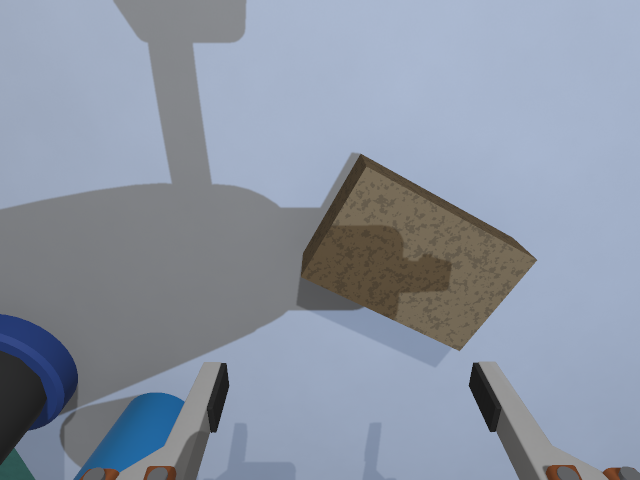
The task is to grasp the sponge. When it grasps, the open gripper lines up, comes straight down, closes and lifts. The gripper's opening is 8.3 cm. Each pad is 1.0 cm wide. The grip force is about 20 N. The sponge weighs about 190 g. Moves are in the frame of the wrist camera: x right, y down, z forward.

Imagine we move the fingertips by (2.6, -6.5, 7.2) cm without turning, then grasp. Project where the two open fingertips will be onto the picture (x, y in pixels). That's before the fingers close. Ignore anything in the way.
(309, 204) and (467, 204)

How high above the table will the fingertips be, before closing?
2.5 cm

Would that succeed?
No.
